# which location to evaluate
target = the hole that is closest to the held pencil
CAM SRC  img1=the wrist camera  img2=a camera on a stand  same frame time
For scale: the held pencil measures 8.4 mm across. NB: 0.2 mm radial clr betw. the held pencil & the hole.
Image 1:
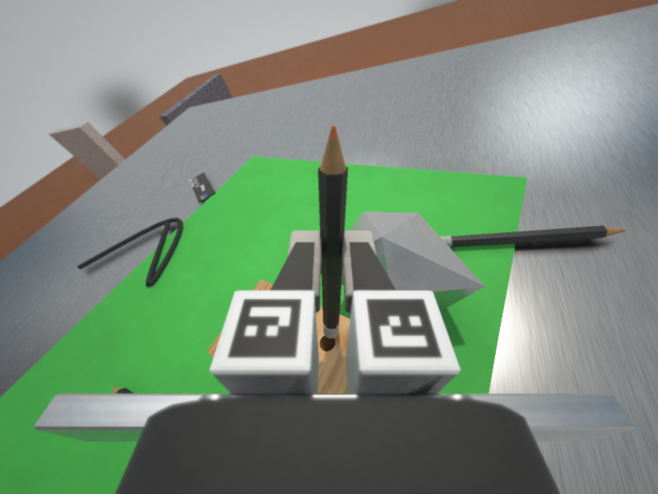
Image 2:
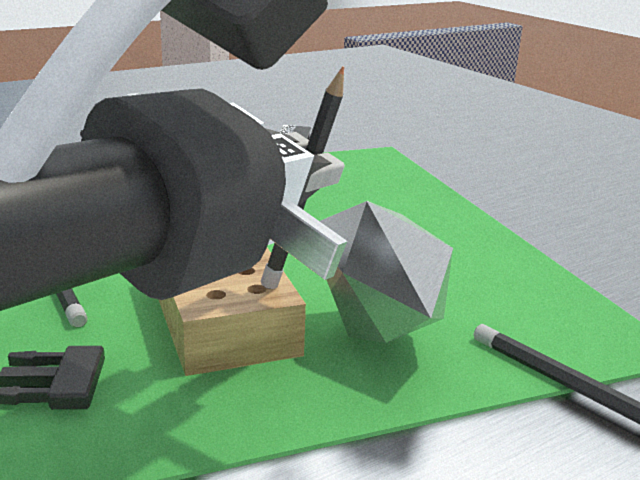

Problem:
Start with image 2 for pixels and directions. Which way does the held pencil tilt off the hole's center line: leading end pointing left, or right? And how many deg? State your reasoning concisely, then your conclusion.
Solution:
Leading end at (268, 284)
50 mm back along its center line: (300, 191)
If it were straight, that would be at (270, 181)
The difference has a component of 30.4 px right
At about 2.35 px/mm, that's 30.4 / 2.35 = 12.9 mm
Its upper end leans asin(12.9 / 50) = 15° that way, so its leading end points left
Final answer: 15° left
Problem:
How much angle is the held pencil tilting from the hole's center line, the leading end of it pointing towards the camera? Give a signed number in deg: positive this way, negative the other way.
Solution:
-7
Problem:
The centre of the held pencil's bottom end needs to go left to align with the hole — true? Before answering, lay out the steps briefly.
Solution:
Leading end at (268, 284), hole at (256, 289)
Gap along the axis ≈ 1.0 mm
Pushed straight in, it lands at (268, 286)
Its miss has a component of 11.8 px right
Scale that way ≈ 2.21 px/mm
Offset = 11.8 / 2.21 = 5.3 mm
Final answer: Yes
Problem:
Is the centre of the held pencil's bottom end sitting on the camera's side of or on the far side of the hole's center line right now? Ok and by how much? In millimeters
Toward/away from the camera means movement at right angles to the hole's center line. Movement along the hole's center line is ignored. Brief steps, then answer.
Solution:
Image 2: leading end at (268, 284), hole at (256, 289)
Image 1: leading end at (331, 331), hole at (327, 342)
Let g be the gap along the axis, d the offset away from image 2's camera, and s the offset to the right in image 2
s ≈ 5.3 mm
In image 2 it looks 2.0 mm out along the axis: 0.88 g + 0.48 d = 2.0
In image 1 it looks 2.8 mm out along the axis: 0.41 g + 0.91 d + 0.07 s = 2.8
Solving: g = 1.1 mm, d = 2.2 mm
Final answer: 2.2 mm to the far side
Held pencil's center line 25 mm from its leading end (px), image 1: (331, 307)
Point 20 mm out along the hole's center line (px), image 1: (316, 329)
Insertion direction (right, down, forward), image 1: [0.27, 0.62, 0.74]
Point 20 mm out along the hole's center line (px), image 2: (257, 249)
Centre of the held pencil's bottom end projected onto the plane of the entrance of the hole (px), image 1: (331, 332)
